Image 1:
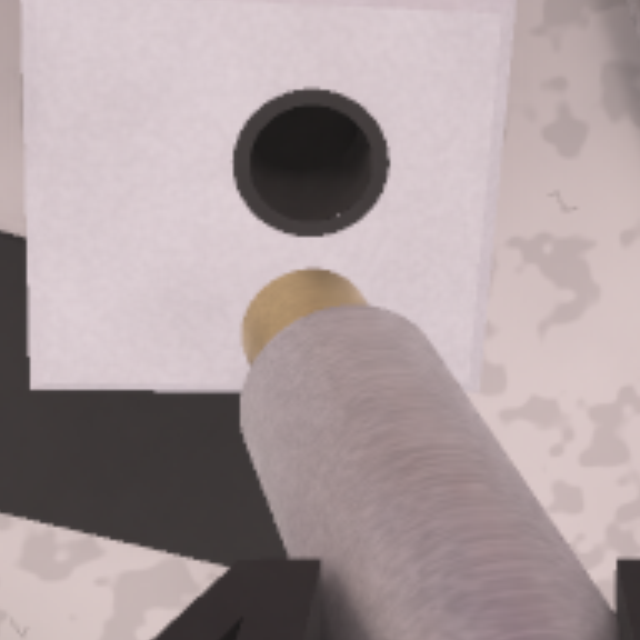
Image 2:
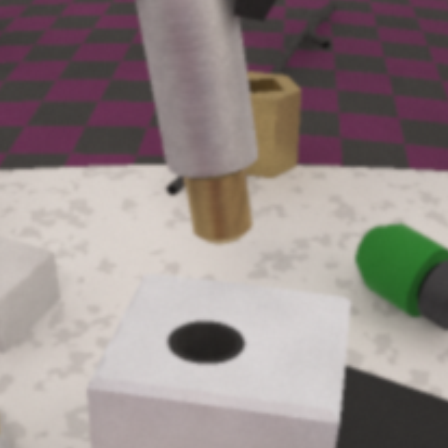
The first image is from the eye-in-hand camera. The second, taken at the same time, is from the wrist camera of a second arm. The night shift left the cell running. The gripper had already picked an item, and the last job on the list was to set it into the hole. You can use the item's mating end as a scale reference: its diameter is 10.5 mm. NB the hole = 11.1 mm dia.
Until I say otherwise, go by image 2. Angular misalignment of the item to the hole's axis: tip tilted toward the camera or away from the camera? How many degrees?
toward, 2 degrees
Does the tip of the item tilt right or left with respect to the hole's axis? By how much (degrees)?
right, 9 degrees
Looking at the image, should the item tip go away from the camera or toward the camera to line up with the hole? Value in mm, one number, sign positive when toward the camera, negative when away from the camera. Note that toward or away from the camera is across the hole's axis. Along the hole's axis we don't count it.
7
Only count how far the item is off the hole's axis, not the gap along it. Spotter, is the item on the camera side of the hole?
No
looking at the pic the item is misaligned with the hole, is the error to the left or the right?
to the right
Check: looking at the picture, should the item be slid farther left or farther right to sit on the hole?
Farther left
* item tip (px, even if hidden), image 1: (302, 321)
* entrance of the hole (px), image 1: (311, 164)
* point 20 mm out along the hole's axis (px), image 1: (325, 247)
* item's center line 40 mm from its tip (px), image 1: (450, 606)
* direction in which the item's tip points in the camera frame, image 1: [-0.31, -0.37, 0.88]
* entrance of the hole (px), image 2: (206, 341)
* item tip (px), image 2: (224, 235)
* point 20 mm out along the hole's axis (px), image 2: (208, 241)
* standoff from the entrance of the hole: 18 mm
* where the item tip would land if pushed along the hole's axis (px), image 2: (221, 321)
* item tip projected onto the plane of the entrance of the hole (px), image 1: (292, 239)
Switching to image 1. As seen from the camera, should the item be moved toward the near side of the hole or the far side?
near
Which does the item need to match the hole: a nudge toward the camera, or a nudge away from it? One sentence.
It needs a nudge toward the camera.
